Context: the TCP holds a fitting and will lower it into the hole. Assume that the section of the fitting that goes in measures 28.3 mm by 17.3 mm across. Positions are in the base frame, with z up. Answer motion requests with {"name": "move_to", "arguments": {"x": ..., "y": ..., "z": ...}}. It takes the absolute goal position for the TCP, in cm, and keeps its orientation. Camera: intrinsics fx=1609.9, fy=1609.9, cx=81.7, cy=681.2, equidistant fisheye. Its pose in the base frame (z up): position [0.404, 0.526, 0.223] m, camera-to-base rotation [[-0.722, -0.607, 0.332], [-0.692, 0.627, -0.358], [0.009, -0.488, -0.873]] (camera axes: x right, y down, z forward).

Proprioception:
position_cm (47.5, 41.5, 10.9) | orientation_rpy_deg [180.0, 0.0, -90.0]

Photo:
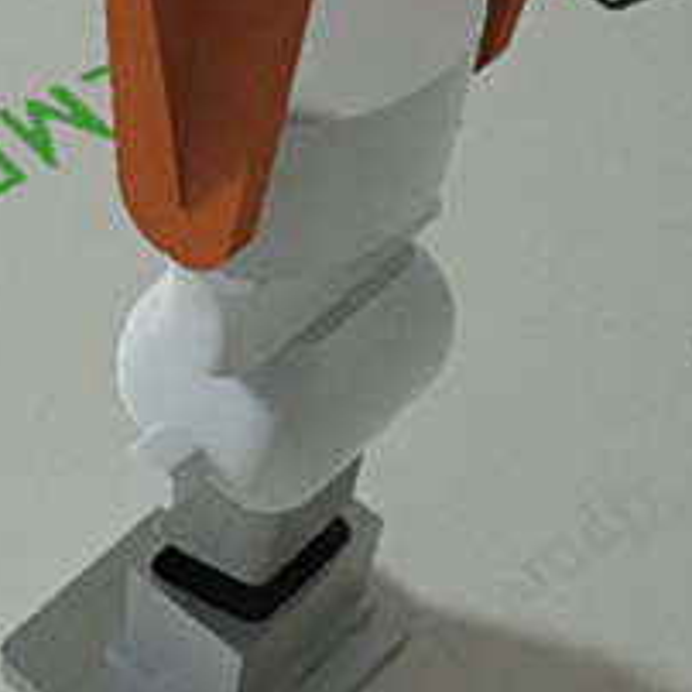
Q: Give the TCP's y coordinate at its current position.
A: 41.5 cm
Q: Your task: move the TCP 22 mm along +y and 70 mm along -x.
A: {"name": "move_to", "arguments": {"x": 40.5, "y": 43.7, "z": 10.9}}
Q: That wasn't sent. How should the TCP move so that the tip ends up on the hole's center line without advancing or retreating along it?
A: {"name": "move_to", "arguments": {"x": 47.4, "y": 41.5, "z": 10.9}}
